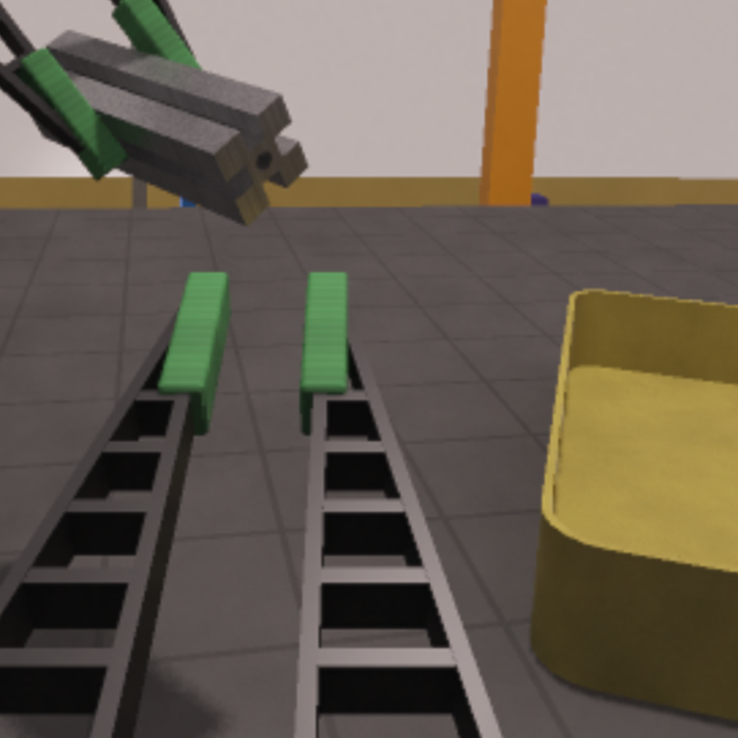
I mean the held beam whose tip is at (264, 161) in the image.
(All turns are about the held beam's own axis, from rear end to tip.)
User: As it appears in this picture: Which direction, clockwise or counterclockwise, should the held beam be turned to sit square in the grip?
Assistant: Clockwise

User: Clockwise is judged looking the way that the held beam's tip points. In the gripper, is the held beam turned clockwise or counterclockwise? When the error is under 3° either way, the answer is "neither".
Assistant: Clockwise

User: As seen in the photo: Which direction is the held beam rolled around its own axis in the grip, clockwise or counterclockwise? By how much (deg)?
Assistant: Counterclockwise, 5°
